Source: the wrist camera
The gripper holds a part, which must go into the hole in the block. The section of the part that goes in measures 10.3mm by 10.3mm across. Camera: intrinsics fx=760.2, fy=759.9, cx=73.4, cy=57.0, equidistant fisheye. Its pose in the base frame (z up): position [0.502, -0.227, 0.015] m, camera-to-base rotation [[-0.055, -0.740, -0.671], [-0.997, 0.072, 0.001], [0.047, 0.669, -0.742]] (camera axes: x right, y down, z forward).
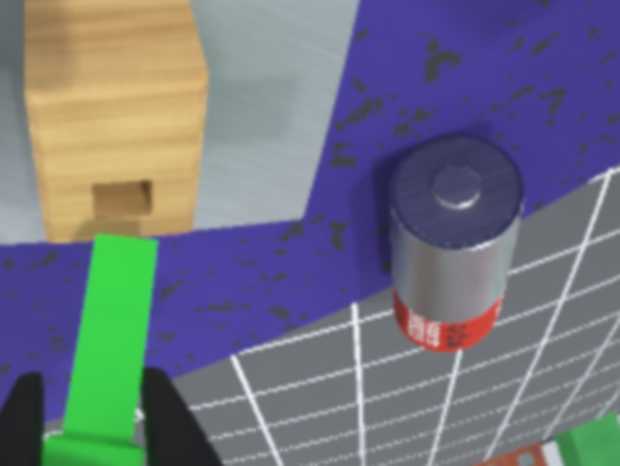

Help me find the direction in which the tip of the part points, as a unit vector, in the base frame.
[0.10, -0.21, -0.97]
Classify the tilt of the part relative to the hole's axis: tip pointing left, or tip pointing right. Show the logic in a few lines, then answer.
Tip at [126, 249]
30 mm back along its center line: [102, 415]
If it were straight, that would be at [143, 410]
The difference has a component of 42.1 px left
At about 6.54 px/mm, that's 42.1 / 6.54 = 6.4 mm
Its back end leans asin(6.4 / 30) = 12° that way, so its tip points right
Final answer: right
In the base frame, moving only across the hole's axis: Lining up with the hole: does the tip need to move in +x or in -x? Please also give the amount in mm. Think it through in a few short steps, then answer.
Move right ≈ 0.3 mm, along [0.06, -1.00, 0.00]
Move away from the camera ≈ -3.9 mm, along [-1.00, -0.06, 0.00]
x: 0.3 × 0.06 + -3.9 × -1.0 = 3.9 mm
Final answer: +x, 3.9 mm
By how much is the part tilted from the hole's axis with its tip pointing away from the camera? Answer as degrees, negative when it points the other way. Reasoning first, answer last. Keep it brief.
If it were straight, the part would be seen about 57° from end-on
It's seen about 63° from end-on
Its back end leans 63 - 57 = 6° away from the camera, so its tip points towards the camera
Final answer: -6
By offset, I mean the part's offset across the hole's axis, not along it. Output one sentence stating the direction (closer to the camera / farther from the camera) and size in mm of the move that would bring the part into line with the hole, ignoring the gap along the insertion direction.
Move it 3.9 mm closer to the camera.
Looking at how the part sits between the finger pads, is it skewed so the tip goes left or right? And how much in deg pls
right, 11°
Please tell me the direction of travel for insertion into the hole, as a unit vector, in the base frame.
[0.00, 0.00, -1.00]
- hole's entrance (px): [122, 200]
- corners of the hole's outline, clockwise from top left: [91, 184], [153, 179], [151, 215], [93, 219]
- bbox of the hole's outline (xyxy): [91, 179, 153, 219]
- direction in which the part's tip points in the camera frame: [0.16, -0.74, 0.66]
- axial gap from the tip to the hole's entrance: 8.0 mm
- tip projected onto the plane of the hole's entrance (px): [122, 213]
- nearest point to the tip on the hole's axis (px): [126, 237]
